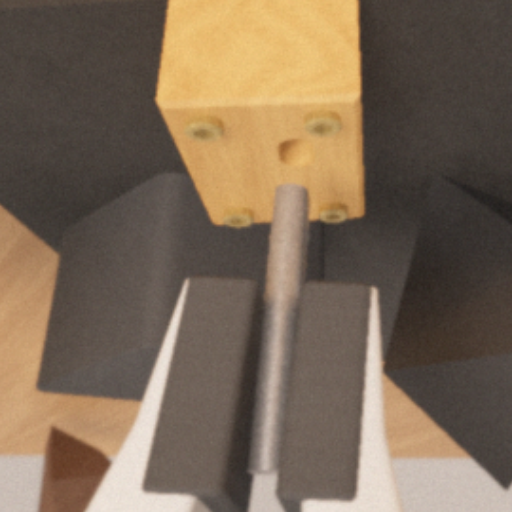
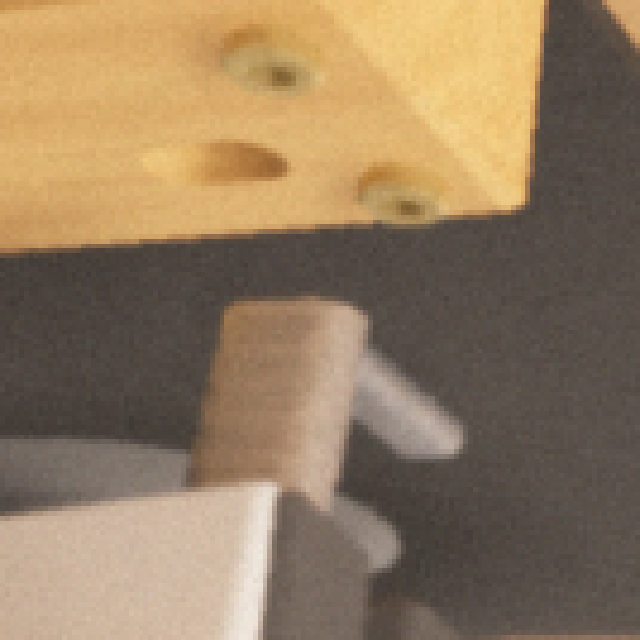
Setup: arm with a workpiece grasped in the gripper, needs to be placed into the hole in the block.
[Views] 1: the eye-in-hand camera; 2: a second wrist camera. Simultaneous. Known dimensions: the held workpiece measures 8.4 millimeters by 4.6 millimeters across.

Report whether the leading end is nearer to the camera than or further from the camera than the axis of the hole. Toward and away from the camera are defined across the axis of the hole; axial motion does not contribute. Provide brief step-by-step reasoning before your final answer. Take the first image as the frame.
The first image: leading end at (293, 195), hole at (296, 153)
The second image: leading end at (296, 318), hole at (215, 164)
Let g be the gap along the axis, d the offset away from the first image's camera, and s the offset to the right in the first image
s ≈ -0.5 mm
In the first image it looks 5.8 mm out along the axis: 0.89 g + 0.45 d = 5.8
In the second image it looks 6.0 mm across the axis (right is positive): -0.88 d + 0.47 s = 6.0
Solving: g = 10.1 mm, d = -7.1 mm
Answer: nearer
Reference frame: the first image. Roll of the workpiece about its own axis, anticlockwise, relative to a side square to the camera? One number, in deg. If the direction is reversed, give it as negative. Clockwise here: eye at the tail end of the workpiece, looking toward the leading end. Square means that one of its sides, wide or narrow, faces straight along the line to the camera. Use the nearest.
7
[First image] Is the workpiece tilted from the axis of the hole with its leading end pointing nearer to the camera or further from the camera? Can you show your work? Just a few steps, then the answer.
If it were straight, the workpiece would be seen about 66° from end-on
It's seen about 68° from end-on
Its tail end leans 68 - 66 = 2° further from the camera, so its leading end points nearer to the camera
Answer: nearer
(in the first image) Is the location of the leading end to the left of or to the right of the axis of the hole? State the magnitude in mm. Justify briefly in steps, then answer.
Leading end at (293, 195), hole at (296, 153)
Gap along the axis ≈ 10.1 mm
Pushed straight in, it lands at (294, 131)
Its miss has a component of 3.1 px to the left
Scale that way ≈ 6.72 px/mm
Offset = 3.1 / 6.72 = 0.5 mm
Answer: left, 0.5 mm
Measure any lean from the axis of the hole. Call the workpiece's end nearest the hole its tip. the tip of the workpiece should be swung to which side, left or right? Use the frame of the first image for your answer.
left
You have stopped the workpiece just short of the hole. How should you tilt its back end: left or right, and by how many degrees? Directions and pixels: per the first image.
Right, 4°
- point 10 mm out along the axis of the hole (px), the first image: (296, 214)
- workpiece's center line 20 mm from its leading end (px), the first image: (280, 345)
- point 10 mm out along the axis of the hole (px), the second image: (185, 322)
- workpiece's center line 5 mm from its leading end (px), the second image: (277, 402)
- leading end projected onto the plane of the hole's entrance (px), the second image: (322, 156)
